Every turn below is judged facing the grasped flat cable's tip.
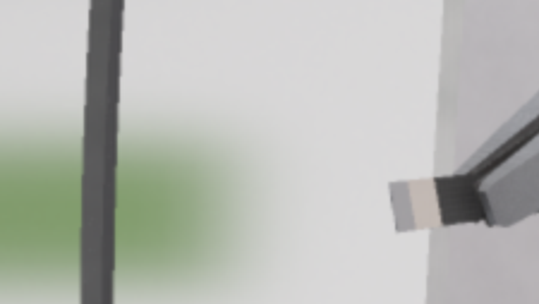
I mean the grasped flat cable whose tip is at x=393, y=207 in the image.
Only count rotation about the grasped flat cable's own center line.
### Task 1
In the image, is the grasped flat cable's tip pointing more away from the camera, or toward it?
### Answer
toward
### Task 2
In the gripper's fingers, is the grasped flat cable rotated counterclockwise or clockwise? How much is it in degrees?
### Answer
18° counterclockwise
